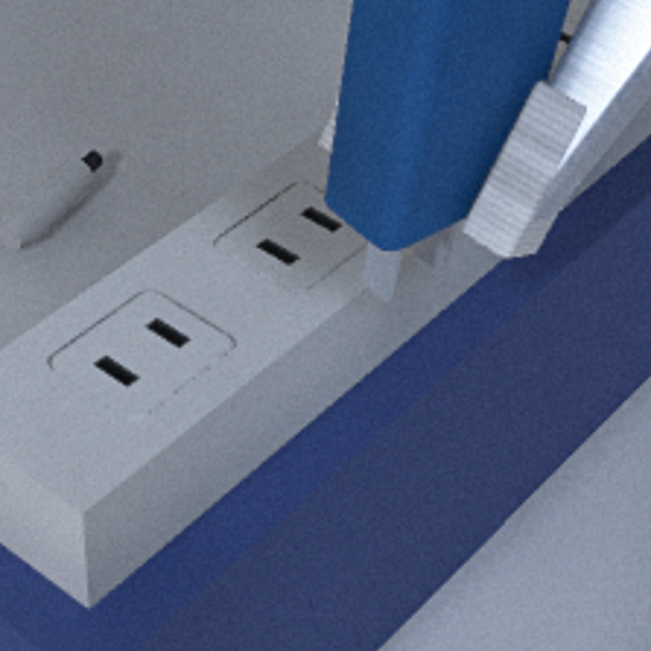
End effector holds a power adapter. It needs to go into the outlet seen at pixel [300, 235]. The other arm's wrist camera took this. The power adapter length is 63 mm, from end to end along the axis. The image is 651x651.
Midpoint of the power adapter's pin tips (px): (403, 278)
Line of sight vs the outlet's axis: 52 degrees
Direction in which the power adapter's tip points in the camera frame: [-0.06, 0.58, 0.81]
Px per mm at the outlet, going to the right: 5.5
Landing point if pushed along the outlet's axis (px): (399, 302)
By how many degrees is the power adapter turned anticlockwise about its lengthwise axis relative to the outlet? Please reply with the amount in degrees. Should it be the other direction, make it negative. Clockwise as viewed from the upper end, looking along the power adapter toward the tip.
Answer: -11
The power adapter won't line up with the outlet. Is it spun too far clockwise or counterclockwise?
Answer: It's spun 11° too far clockwise.
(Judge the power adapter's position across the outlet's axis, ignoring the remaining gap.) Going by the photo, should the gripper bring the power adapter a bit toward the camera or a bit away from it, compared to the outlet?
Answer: A bit away from the camera, 15.0 mm.
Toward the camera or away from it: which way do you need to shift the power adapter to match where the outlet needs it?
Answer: Away
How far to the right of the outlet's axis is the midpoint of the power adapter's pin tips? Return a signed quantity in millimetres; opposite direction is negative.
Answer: 19.2
